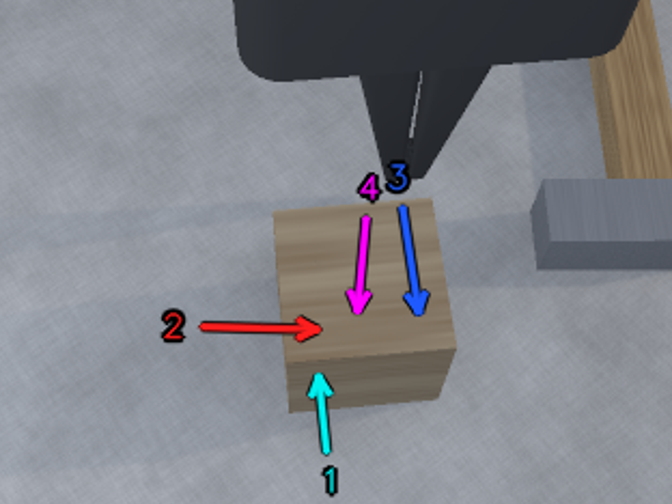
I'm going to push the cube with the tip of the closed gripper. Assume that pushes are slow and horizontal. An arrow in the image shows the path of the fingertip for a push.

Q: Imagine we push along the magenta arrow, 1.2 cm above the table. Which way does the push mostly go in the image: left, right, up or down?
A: down

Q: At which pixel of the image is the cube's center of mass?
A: (358, 308)

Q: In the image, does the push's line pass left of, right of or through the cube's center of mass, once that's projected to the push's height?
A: Through it

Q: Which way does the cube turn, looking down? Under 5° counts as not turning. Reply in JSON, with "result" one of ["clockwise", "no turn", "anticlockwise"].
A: {"result": "no turn"}
